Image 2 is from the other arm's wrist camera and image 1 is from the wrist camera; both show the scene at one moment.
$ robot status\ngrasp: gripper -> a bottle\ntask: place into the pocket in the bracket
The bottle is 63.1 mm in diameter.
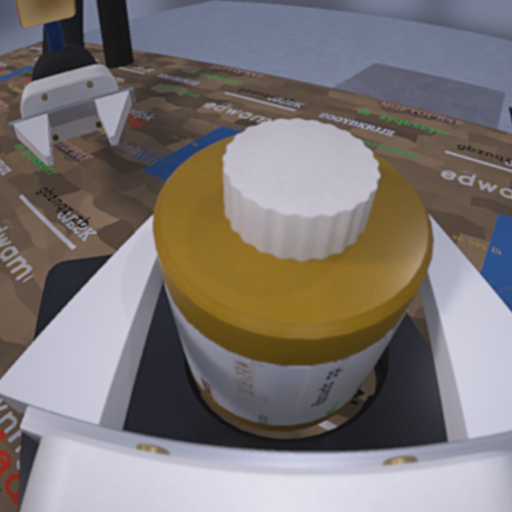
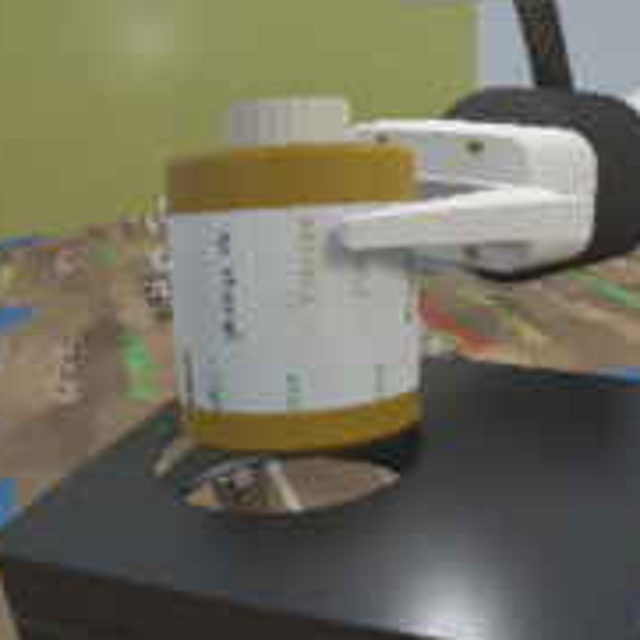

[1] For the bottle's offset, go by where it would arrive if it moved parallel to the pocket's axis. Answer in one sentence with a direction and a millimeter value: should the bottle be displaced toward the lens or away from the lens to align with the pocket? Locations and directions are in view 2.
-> It should be displaced 0.7 mm toward the lens.
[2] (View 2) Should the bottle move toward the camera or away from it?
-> toward
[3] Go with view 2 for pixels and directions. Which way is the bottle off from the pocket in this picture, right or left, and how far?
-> Right, 4.4 mm
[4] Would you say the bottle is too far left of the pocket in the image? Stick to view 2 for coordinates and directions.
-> No
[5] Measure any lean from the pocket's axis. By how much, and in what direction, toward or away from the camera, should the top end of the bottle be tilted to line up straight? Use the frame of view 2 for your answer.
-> 9° toward the camera
